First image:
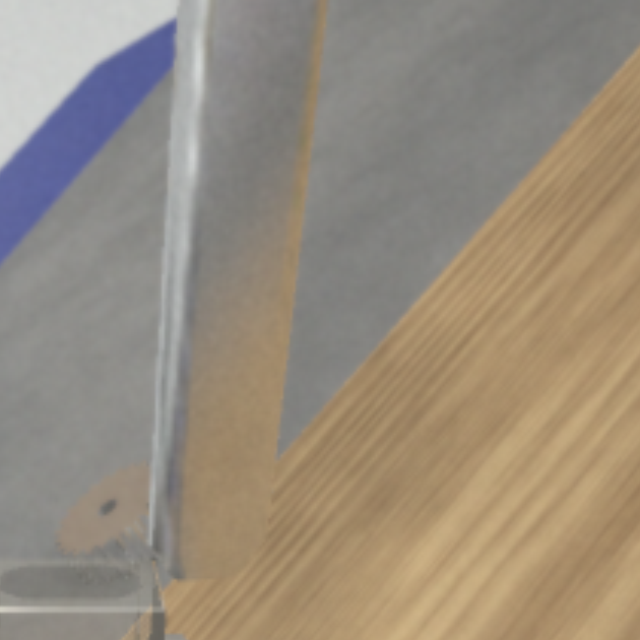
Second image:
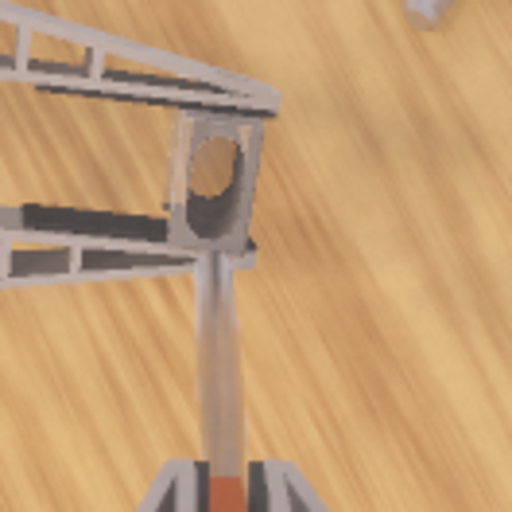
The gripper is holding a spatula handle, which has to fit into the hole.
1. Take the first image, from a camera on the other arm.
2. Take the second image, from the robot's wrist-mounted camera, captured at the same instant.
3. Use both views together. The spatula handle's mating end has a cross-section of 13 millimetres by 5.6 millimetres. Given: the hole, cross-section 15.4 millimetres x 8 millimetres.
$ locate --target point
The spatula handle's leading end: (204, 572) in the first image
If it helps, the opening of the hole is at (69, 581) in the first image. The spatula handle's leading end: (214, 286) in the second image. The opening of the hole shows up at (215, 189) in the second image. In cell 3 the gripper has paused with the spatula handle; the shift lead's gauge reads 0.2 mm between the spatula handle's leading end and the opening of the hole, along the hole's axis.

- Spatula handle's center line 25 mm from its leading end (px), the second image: (216, 331)
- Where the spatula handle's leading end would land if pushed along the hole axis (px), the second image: (214, 286)
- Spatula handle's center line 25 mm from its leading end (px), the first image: (224, 340)
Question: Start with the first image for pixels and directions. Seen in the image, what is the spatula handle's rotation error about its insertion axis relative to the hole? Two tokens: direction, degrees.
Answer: anticlockwise 11
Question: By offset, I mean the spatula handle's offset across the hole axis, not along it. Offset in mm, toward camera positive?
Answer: -3.6 mm
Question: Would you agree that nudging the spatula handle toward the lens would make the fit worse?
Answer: No
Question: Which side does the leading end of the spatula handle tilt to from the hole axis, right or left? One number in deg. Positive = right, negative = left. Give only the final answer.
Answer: 0
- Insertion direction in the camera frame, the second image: [0.01, -0.37, 0.93]
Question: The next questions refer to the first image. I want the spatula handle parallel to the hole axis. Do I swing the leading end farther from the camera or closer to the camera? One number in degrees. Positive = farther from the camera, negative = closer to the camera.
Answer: 0
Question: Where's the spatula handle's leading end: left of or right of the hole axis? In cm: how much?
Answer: 1.44 cm right
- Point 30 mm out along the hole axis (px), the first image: (74, 294)
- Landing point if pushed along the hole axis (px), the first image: (204, 573)
